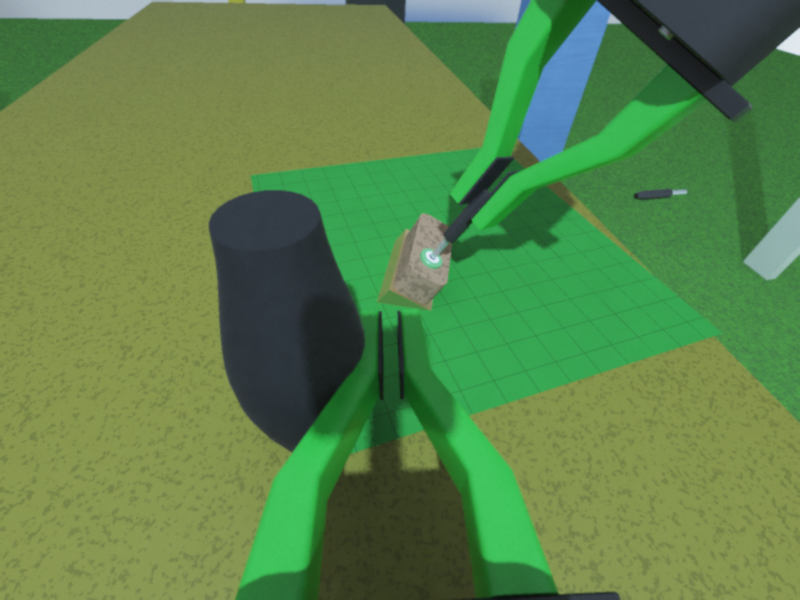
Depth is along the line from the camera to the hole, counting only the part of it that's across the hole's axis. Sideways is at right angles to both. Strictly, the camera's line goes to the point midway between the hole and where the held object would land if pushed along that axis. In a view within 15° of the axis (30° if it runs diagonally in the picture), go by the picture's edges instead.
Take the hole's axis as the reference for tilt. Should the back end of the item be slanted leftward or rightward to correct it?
It should be slanted leftward.

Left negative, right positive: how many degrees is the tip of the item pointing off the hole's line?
-2°
